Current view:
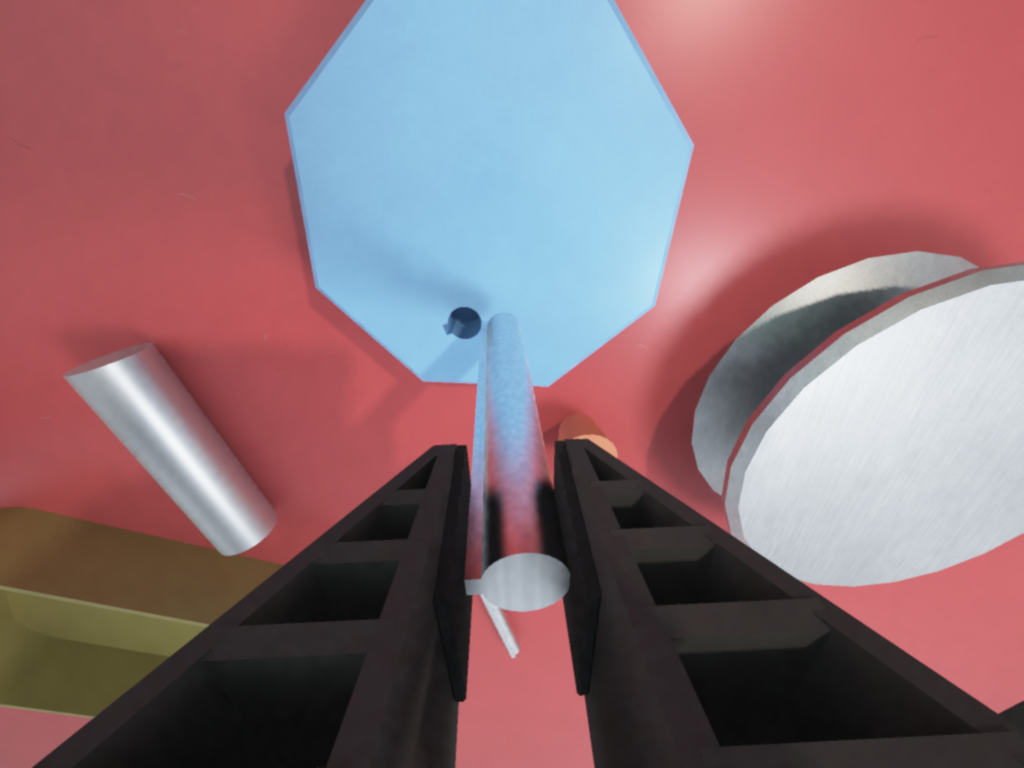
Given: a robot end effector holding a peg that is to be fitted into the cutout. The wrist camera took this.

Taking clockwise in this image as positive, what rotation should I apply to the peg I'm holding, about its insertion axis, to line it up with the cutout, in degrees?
-17°
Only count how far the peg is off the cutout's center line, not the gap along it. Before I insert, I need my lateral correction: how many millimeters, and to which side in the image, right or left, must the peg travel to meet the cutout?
10.3 mm, left
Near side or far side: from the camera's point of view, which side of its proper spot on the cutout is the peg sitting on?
Near side
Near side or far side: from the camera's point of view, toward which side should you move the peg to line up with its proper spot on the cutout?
Far side
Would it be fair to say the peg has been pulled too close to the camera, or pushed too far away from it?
pulled
